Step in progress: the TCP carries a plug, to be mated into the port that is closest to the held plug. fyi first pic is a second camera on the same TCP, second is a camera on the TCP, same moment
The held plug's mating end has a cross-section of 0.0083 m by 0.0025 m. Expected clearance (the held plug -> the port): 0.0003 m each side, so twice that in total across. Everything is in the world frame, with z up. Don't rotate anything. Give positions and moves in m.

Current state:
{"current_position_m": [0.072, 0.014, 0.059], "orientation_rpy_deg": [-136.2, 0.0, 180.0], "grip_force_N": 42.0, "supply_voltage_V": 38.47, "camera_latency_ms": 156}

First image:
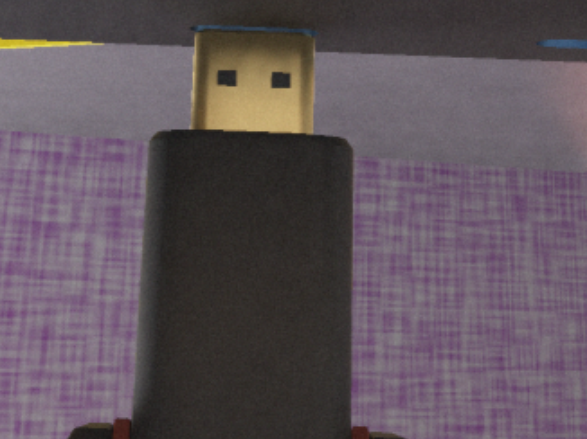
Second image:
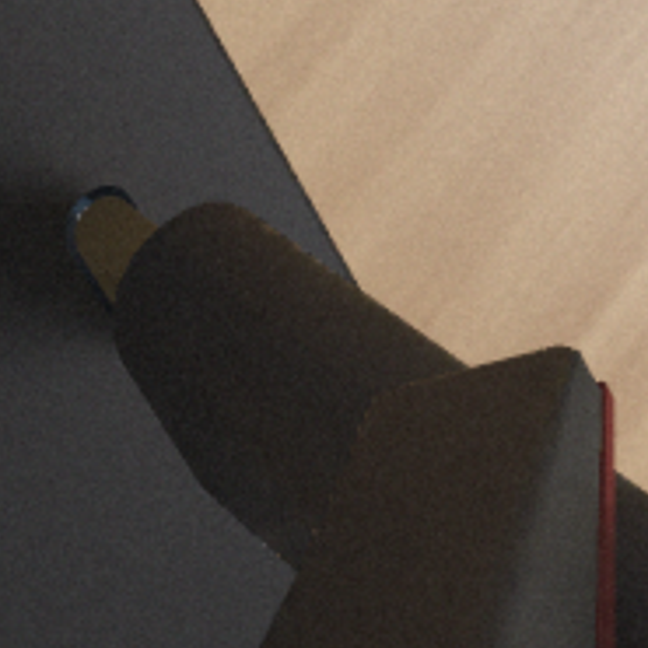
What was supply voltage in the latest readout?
38.47 V

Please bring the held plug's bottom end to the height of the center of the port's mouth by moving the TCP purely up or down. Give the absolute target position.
[0.072, 0.014, 0.059]
